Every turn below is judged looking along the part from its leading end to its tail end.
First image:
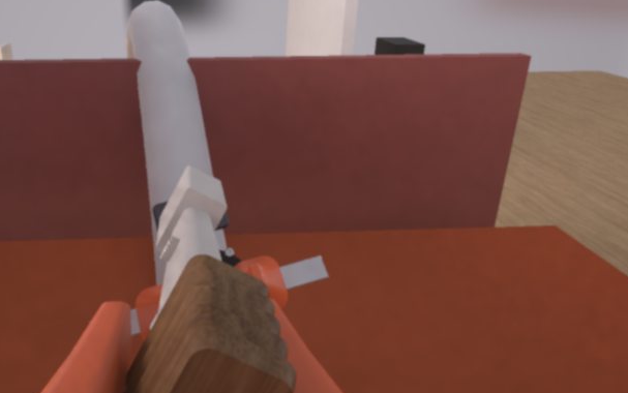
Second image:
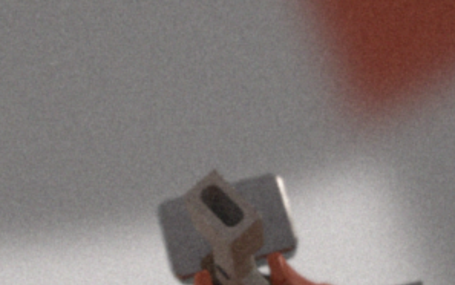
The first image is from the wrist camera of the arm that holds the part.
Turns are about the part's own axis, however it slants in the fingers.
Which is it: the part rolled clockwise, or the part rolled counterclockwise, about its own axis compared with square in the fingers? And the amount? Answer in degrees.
28 deg counterclockwise
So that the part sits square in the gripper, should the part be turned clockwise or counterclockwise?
Clockwise
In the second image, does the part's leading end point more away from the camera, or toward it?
Toward
